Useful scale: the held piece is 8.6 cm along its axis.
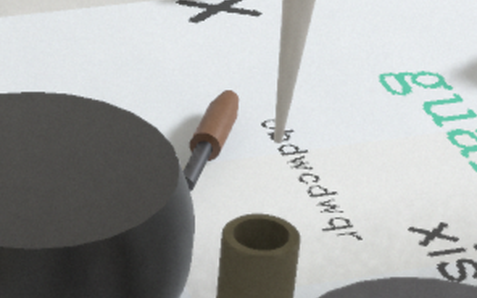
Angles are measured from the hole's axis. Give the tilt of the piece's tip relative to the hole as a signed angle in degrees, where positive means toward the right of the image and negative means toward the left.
-2°
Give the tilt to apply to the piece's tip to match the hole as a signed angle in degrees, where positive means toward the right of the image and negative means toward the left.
+2°
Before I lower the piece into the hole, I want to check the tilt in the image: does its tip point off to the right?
No
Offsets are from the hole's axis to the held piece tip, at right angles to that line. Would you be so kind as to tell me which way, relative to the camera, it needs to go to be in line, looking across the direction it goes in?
Away from the camera
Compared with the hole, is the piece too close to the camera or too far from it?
Too close
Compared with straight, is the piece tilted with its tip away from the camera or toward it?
It's tilted with its tip toward the camera.
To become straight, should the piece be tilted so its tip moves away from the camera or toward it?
It should be tilted so its tip moves away from the camera.
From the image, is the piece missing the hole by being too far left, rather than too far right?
No
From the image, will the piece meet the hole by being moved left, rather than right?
Yes
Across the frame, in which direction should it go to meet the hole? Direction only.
left
